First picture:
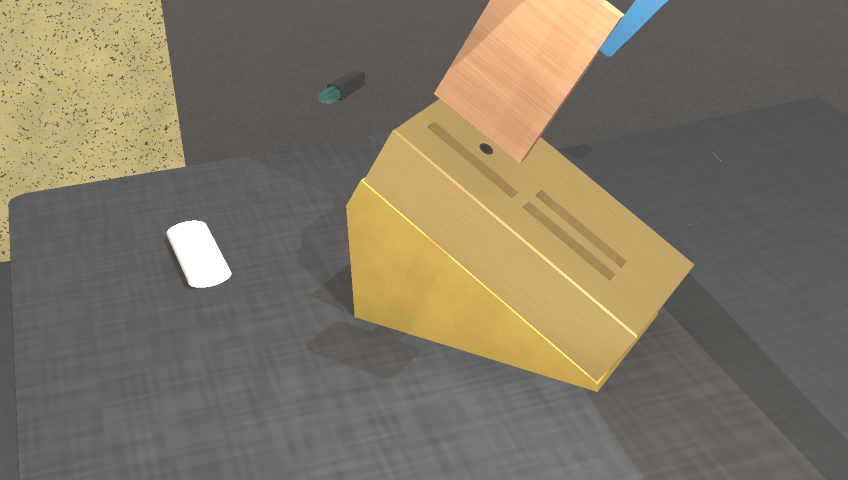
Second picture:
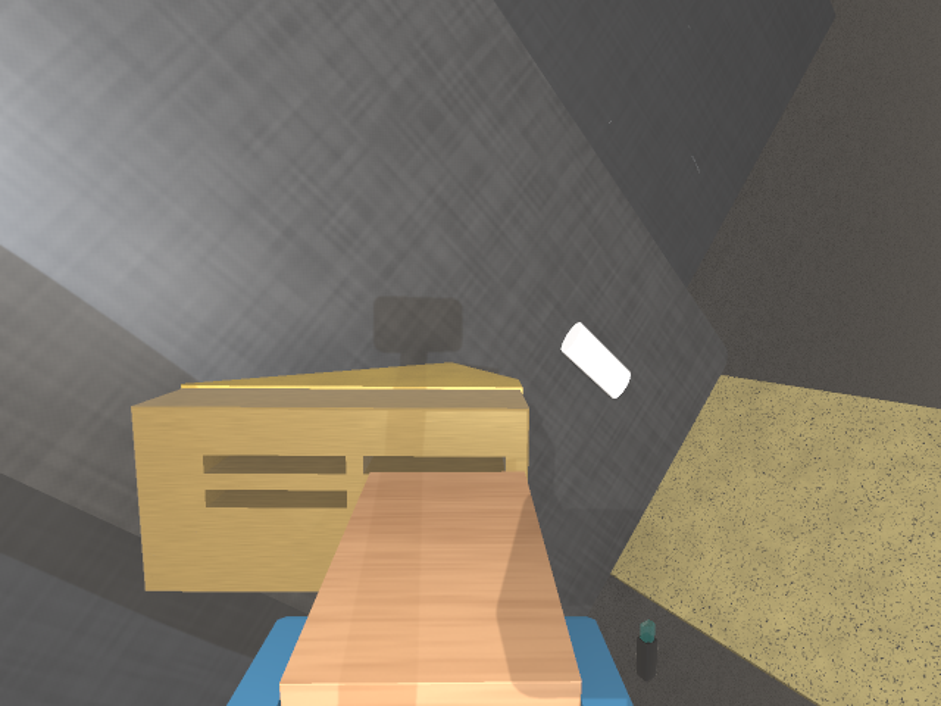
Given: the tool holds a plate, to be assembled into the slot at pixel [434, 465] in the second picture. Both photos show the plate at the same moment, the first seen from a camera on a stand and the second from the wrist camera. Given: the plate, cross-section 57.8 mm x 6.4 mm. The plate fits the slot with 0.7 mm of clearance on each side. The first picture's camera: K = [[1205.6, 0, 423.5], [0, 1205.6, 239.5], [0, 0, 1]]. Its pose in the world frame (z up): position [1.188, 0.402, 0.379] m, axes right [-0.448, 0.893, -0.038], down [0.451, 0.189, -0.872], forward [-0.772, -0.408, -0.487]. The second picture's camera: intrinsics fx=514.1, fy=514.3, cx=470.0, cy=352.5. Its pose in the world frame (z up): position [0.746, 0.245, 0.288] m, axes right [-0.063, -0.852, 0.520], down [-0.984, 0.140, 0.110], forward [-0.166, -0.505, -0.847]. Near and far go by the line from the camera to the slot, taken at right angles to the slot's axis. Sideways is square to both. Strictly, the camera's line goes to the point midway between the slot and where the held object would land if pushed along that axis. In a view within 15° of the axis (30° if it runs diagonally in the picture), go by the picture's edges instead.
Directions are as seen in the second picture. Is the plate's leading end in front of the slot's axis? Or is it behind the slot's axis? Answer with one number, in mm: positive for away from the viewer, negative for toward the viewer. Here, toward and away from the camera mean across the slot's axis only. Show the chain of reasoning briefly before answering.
The second picture: tip at (447, 479), slot at (434, 465)
The first picture: tip at (478, 126), slot at (472, 159)
Let g be the gap along the axis, d the offset away from the second picture's camera, and s the offset to the right in the second picture
s ≈ 6.0 mm
In the second picture it looks 4.2 mm out along the axis: 0.34 g + 0.94 d - 0.04 s = 4.2
In the first picture it looks 15.9 mm out along the axis: 0.8 g + 0.56 d + 0.21 s = 15.9
Solving: g = 20.1 mm, d = -2.5 mm
Final answer: -2.5

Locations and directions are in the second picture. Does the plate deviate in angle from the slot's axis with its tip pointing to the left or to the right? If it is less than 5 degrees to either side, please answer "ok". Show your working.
Tip at (447, 479)
50 mm back along its center line: (441, 557)
If it were straight, that would be at (439, 546)
The difference has a component of 3.9 px to the right
At about 3.58 px/mm, that's 3.9 / 3.58 = 1.1 mm
Its tail end leans asin(1.1 / 50) = 1° that way, so its tip points to the left
Final answer: ok

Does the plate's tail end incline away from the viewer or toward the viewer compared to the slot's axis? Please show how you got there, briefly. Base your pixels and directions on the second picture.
If it were straight, the plate would be seen about 21° from end-on
It's seen about 25° from end-on
Its tail end leans 25 - 21 = 4° away from the viewer, so its tip points toward the viewer
Final answer: Away
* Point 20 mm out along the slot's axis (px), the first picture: (489, 133)
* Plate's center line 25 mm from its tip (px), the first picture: (502, 91)
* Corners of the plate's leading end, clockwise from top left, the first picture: (433, 94), (439, 90), (524, 159), (519, 163)
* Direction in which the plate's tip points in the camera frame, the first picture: [-0.44, 0.66, 0.61]
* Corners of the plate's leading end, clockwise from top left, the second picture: (370, 472), (524, 471), (524, 487), (370, 488)
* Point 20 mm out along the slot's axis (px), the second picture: (430, 483)
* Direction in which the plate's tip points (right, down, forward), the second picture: [-0.01, -0.19, 0.98]
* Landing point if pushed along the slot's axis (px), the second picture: (449, 461)
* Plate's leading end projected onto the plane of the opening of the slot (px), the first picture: (462, 153)
